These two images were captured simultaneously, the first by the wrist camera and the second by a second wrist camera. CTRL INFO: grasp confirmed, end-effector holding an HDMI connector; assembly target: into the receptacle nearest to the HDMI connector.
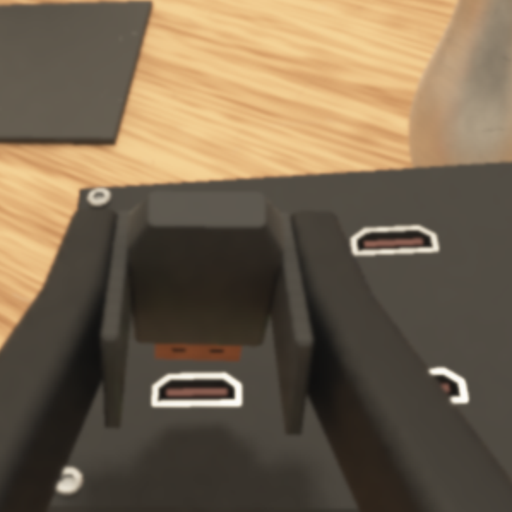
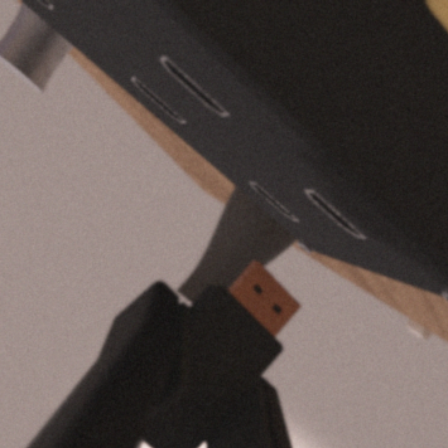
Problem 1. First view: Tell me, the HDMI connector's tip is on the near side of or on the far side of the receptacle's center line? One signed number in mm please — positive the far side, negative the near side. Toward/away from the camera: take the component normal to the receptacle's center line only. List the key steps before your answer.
The first view: tip at (197, 348), receptacle at (196, 389)
The second view: tip at (275, 283), receptacle at (333, 213)
Let g be the gap along the axis, d the offset away from the first view's camera, and s the offset to the right in the first view
s ≈ 1.3 mm
In the first view it looks 6.8 mm out along the axis: 0.53 g + 0.85 d - 0.01 s = 6.8
In the second view it looks 17.4 mm out along the axis: 0.98 g + 0.19 d - 0.06 s = 17.4
Solving: g = 18.5 mm, d = -3.5 mm
So: -3.5
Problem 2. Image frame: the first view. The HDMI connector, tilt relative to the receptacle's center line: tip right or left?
Left
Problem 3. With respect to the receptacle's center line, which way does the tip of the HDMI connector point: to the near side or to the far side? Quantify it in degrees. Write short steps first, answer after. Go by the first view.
If it were straight, the HDMI connector would be seen about 34° from end-on
It's seen about 24° from end-on
Its back end leans 34 - 24 = 10° to the near side, so its tip points to the far side
So: 10° to the far side
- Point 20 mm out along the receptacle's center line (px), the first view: (186, 327)
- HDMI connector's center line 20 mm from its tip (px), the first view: (200, 293)
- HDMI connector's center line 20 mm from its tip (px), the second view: (213, 355)
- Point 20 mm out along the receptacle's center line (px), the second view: (271, 290)
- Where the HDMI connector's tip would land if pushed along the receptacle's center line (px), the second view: (335, 210)
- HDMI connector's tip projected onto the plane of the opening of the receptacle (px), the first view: (205, 404)
